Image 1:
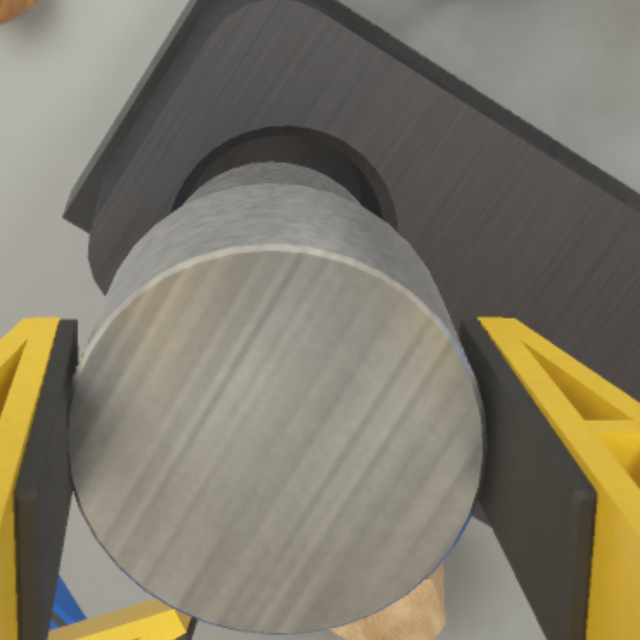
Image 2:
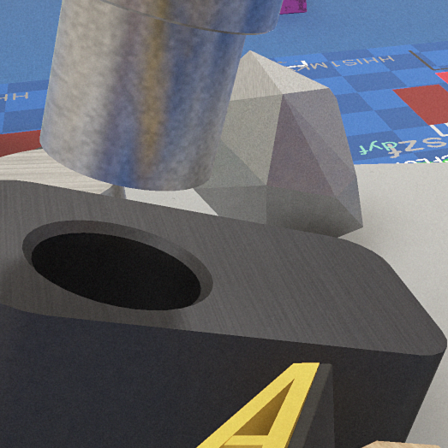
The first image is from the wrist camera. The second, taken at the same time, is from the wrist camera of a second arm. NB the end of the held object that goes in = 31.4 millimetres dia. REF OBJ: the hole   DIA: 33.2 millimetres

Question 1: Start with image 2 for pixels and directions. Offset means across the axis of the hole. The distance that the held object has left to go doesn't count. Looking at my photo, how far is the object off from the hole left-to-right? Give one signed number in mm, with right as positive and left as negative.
-4.2 mm
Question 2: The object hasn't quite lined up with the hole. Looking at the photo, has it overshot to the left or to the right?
It has overshot to the left.
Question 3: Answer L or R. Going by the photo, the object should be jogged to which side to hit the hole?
R
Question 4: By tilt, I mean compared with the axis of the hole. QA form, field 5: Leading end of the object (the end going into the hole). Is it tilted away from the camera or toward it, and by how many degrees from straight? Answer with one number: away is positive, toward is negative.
3°
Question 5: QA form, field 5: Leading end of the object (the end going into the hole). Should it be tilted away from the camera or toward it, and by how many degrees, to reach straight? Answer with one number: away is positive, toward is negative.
-3°
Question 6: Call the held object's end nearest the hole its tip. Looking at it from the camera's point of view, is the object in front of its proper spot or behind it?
front
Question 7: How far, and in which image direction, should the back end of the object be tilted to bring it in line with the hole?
3° to the right
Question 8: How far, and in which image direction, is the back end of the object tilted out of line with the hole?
3° to the left
